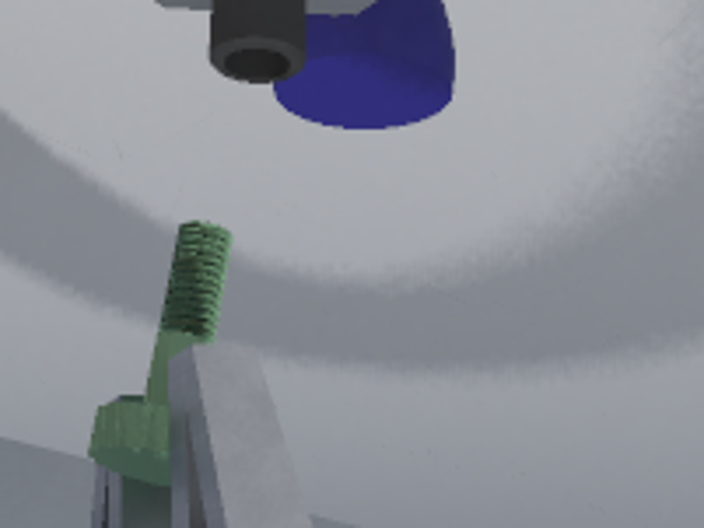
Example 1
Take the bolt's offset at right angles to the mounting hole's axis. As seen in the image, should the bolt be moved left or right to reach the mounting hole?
Right
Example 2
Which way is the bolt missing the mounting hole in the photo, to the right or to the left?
It's missing it to the left.
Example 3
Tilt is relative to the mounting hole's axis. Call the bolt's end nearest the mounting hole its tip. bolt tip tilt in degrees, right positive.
7
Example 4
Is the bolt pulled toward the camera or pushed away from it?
pushed
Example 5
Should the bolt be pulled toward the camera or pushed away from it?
pulled
